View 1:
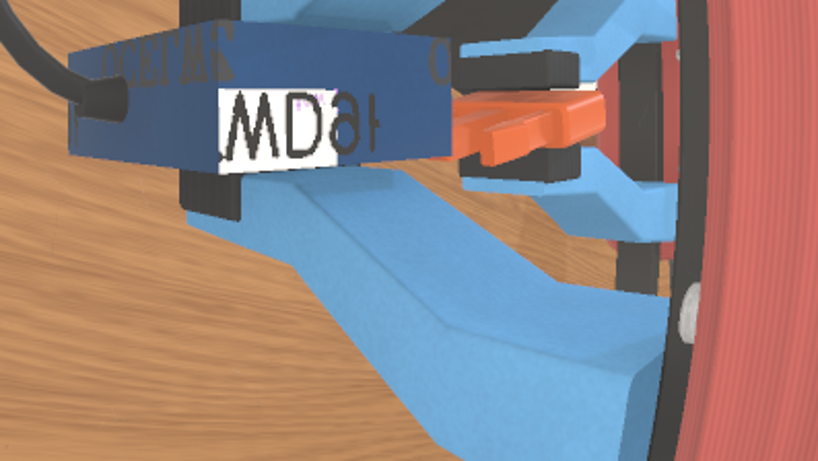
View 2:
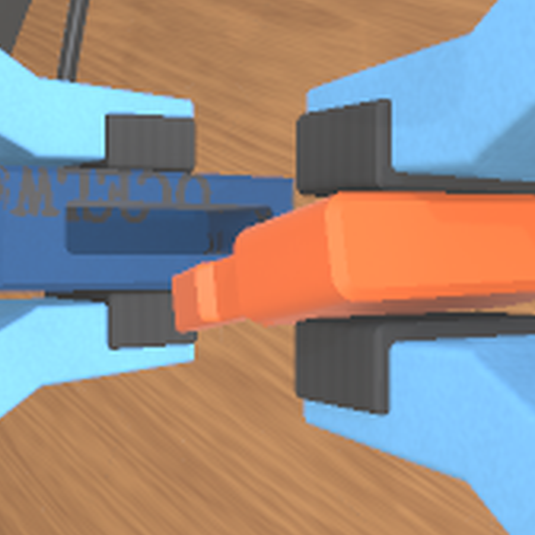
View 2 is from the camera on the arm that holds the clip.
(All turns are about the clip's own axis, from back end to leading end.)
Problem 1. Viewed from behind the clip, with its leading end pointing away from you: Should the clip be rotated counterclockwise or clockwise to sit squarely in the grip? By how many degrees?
clockwise, 2°
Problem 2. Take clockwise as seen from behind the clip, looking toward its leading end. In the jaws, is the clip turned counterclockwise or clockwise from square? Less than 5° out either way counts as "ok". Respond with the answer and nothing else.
ok
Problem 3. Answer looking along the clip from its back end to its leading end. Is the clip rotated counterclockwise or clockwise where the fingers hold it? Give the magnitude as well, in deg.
counterclockwise, 2°
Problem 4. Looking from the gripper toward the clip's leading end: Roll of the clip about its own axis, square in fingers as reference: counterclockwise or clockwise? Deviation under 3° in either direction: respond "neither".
neither
